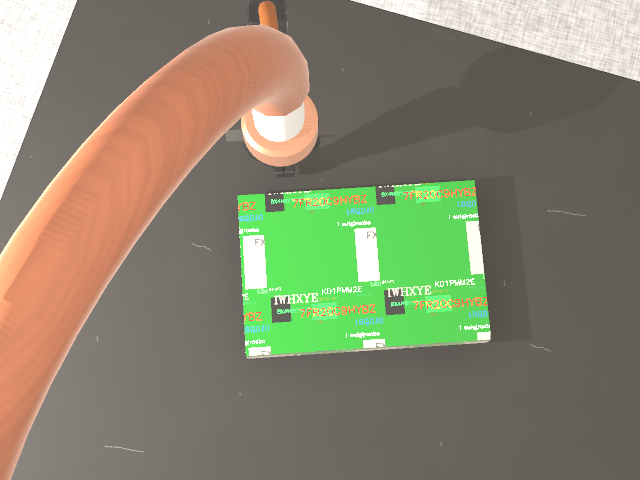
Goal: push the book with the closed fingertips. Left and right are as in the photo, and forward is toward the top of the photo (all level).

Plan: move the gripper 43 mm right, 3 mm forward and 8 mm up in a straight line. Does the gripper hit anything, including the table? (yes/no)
no
